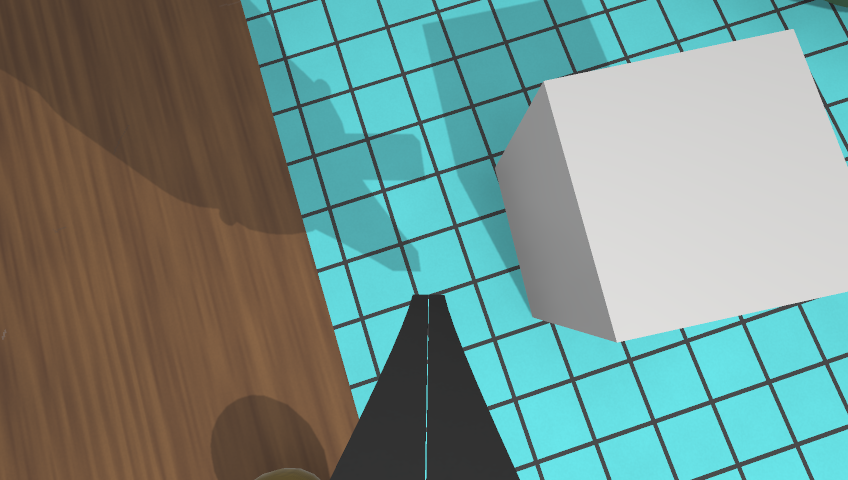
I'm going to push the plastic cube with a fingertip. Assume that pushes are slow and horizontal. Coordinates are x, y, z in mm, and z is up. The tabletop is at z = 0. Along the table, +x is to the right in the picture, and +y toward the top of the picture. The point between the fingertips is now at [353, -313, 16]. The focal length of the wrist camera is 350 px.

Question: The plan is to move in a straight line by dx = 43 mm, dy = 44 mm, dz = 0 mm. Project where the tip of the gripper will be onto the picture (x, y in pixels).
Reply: [554, 169]

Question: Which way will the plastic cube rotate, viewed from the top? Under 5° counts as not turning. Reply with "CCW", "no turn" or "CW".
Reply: CW
